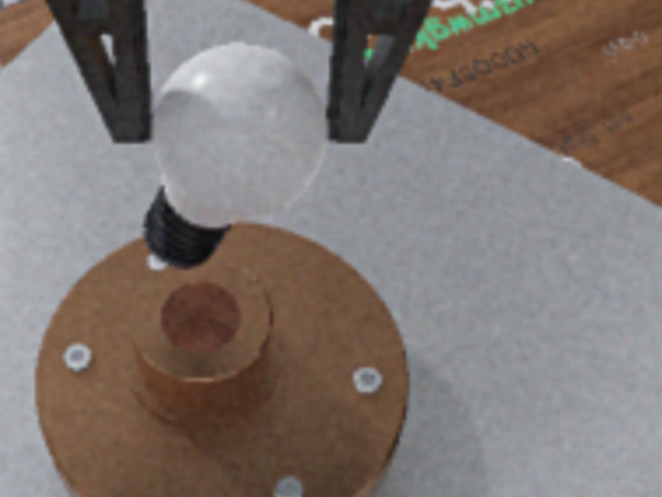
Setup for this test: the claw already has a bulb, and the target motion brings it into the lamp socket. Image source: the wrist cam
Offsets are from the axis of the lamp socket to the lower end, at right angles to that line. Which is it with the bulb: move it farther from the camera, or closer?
Move it closer to the camera, 3 mm.
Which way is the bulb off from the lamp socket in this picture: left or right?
left
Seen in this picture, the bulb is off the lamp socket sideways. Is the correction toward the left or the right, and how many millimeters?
Toward the right, 3 mm
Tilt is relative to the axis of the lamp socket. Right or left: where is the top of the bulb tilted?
right
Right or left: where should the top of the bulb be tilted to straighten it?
left
